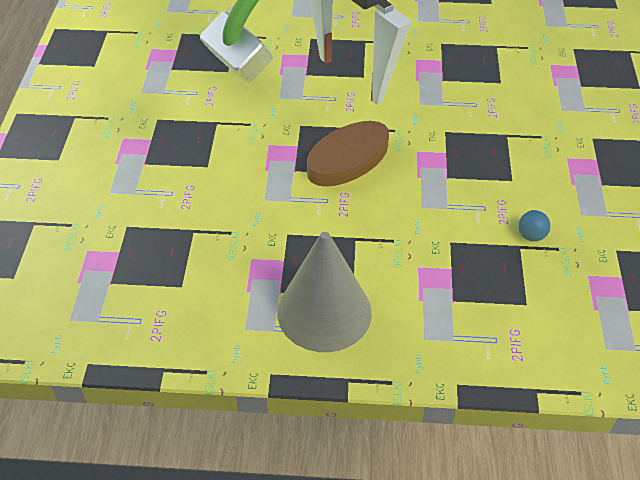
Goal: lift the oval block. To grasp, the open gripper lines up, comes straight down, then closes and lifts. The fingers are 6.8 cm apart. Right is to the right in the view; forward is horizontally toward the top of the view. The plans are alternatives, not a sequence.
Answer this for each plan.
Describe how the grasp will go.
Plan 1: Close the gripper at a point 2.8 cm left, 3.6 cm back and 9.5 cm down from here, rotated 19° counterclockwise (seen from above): A finger catches its edge, and pushes it aside.
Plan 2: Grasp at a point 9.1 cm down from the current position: It's held firmly, and lifts cleanly.
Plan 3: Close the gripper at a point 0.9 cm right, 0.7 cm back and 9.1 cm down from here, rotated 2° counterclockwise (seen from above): A finger hits the oval block on the way in.
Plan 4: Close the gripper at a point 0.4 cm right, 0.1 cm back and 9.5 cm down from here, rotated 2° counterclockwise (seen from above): It's held firmly, and lifts cleanly.
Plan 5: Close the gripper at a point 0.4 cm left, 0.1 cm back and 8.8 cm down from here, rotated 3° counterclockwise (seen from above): It's held firmly, and lifts cleanly.
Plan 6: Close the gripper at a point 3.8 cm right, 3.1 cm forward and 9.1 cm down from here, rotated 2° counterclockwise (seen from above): It slips out as the fingers close.
